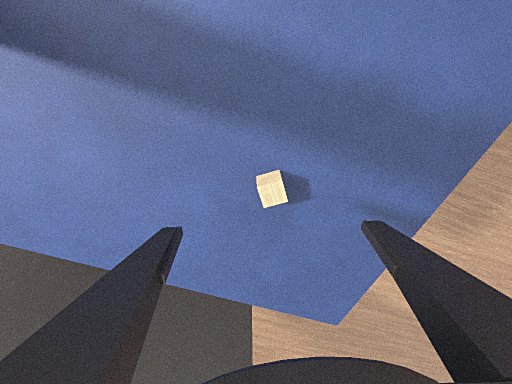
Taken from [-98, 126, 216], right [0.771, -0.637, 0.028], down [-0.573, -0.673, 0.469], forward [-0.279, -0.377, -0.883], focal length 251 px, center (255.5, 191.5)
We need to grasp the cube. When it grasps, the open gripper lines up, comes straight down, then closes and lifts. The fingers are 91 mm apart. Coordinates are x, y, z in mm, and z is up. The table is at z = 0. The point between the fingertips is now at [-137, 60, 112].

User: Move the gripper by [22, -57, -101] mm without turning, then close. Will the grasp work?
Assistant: No

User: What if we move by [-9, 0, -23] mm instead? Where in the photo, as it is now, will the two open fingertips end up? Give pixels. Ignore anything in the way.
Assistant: [180, 215] and [331, 210]

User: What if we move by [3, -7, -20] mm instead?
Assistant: [202, 213] and [357, 208]

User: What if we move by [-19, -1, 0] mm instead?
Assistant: [159, 250] and [330, 244]

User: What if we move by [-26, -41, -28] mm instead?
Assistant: [210, 261] and [339, 257]

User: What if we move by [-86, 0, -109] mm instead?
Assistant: [148, 209] and [240, 206]

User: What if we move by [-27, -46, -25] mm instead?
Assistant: [213, 269] and [343, 265]

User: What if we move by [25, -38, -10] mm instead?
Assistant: [266, 237] and [423, 232]

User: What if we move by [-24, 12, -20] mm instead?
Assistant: [146, 218] and [301, 214]
